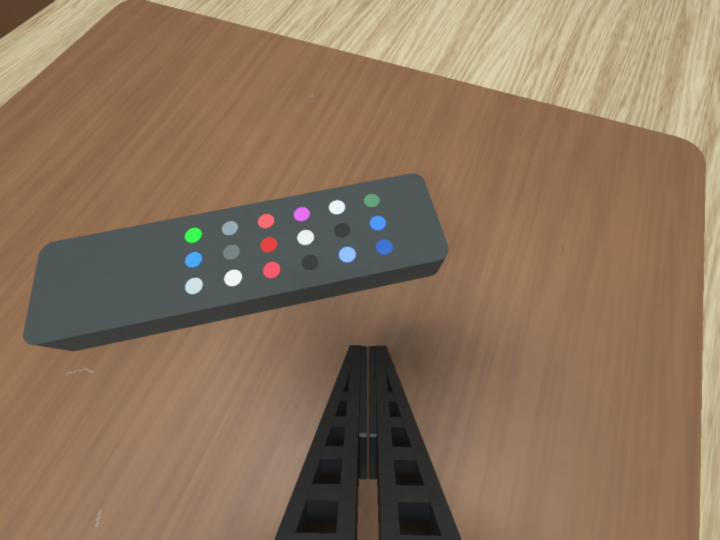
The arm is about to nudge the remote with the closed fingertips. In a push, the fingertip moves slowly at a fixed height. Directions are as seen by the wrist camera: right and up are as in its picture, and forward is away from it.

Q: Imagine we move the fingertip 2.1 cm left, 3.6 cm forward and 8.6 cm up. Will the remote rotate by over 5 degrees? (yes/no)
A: yes
